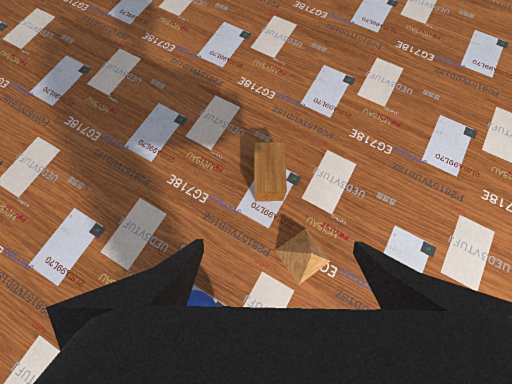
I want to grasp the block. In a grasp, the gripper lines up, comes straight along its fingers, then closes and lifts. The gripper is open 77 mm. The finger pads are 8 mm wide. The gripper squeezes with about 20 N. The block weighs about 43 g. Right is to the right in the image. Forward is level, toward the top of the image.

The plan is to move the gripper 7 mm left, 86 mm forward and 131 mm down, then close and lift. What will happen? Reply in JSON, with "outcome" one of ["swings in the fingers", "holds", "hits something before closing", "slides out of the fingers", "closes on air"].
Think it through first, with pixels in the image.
Open fingertips: (227, 177) and (295, 177)
Their height above the table: 14 mm
Way in: clear.
The fingers overlap it by 34 mm from their tips.
Width at the pads: 33 mm
Once gripped, the pads press on it head-on.
Weight: about 43 g
Center of mass: (269, 173)
The pads can hold that.
Answer: {"outcome": "holds"}

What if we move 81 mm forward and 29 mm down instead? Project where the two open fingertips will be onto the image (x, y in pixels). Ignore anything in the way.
(219, 135) and (325, 136)

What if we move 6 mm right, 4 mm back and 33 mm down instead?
(223, 255) and (344, 257)

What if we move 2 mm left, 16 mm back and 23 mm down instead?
(206, 276) and (337, 278)

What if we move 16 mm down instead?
(209, 246) and (343, 248)
